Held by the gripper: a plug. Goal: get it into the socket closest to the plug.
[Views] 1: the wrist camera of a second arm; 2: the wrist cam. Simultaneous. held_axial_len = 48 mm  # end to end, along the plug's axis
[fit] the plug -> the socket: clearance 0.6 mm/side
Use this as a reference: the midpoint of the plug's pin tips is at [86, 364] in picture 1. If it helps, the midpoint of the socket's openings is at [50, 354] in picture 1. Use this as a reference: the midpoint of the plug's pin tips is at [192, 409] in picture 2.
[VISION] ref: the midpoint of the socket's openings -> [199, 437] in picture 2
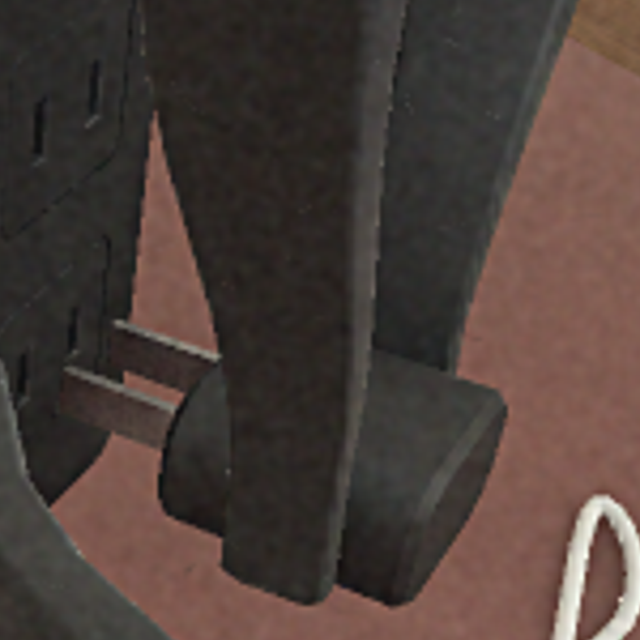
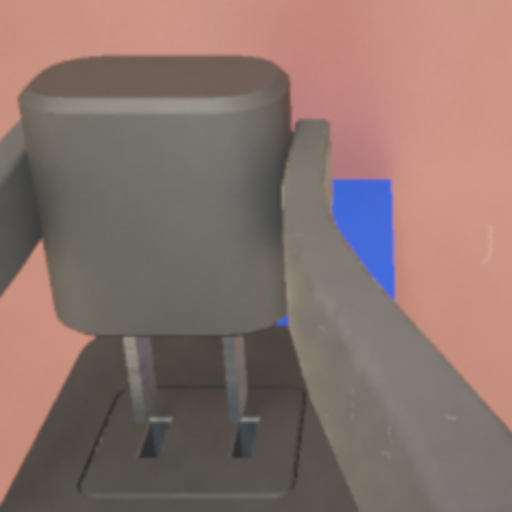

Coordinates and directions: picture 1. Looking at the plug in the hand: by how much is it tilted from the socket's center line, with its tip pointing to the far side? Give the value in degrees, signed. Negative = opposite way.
0
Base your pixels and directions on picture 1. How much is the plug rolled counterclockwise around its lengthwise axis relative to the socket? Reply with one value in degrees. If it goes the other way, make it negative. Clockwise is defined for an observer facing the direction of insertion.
0
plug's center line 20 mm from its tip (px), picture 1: [231, 417]
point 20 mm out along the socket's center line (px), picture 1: [192, 406]
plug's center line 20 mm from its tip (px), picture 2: [179, 284]
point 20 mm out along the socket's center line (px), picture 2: [186, 316]
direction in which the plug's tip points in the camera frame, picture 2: [0.00, 0.91, 0.41]
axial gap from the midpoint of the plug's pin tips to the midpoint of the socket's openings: 5.0 mm
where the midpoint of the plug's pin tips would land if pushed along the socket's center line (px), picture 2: [196, 437]
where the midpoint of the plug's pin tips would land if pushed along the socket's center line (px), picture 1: [52, 351]
